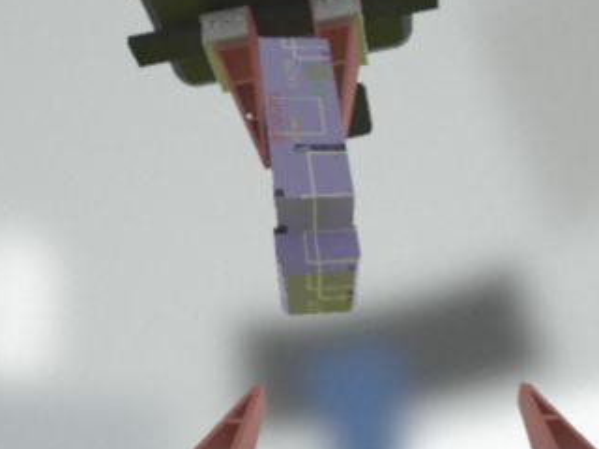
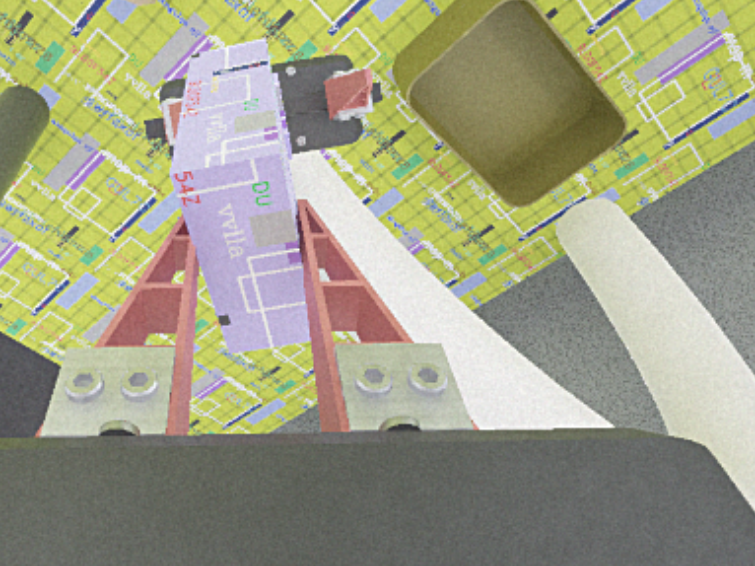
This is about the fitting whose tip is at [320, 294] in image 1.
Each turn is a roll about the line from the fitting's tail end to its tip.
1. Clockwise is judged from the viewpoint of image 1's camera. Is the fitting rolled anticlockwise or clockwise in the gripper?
clockwise

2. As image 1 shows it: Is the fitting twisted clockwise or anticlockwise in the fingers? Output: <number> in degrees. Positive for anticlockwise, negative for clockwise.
-12

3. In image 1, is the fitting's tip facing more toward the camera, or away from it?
toward

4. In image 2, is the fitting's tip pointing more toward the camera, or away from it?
away

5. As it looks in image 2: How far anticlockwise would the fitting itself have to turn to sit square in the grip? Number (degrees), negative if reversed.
-12

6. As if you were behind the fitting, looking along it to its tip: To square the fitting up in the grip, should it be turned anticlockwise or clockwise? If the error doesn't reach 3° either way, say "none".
clockwise
